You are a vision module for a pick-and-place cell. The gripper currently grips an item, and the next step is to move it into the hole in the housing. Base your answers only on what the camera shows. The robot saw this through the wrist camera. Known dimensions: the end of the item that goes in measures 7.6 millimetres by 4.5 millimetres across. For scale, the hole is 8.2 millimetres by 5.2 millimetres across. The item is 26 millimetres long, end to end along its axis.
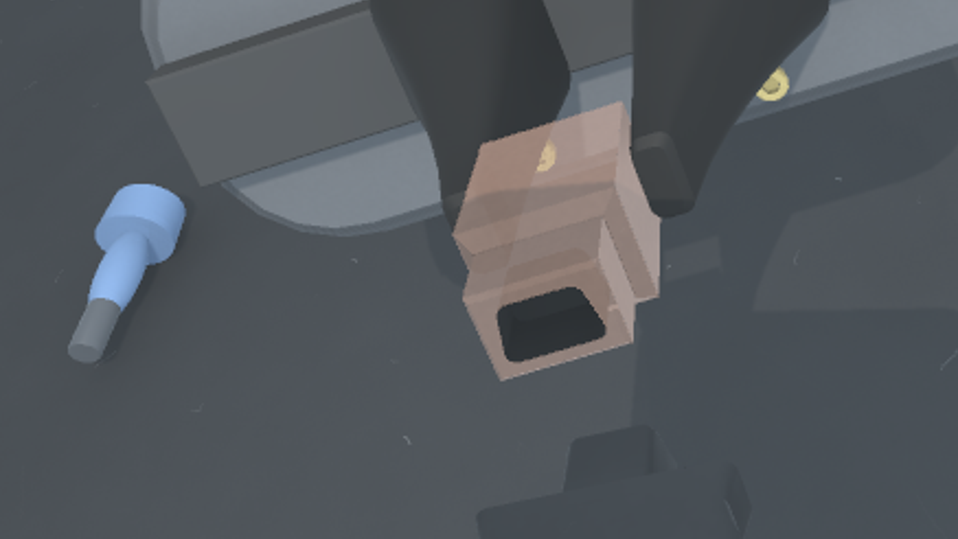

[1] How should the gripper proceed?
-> Tilt the item's rear end 5 deg closer to the camera, pivoting on its tip. Turn it 2 deg counterclockwise, as seen from its rear end. Shift the item 6.2 mm left and 3.2 mm closer to the camera. Then slide it straight in.

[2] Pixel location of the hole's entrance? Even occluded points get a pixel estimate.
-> (547,323)

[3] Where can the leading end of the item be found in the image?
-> (618,453)

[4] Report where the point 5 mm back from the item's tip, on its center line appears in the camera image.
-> (613,514)

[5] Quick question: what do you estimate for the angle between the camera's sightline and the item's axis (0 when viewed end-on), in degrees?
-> 47 deg

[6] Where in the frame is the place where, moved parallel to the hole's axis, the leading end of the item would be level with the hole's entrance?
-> (624,366)

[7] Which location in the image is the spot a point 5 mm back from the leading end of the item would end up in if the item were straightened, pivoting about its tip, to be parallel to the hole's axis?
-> (615,509)
